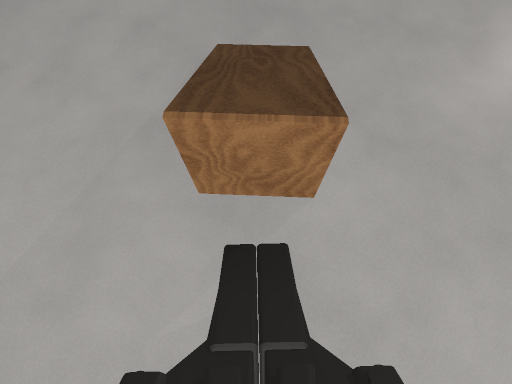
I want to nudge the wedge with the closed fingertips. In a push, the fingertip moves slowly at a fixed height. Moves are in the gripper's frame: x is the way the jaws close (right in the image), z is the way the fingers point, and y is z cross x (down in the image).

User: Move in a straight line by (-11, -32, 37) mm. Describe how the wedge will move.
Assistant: It slides, and turns clockwise by about 10° (seen from above).

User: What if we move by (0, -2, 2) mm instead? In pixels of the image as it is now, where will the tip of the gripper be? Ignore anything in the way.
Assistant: (256, 265)
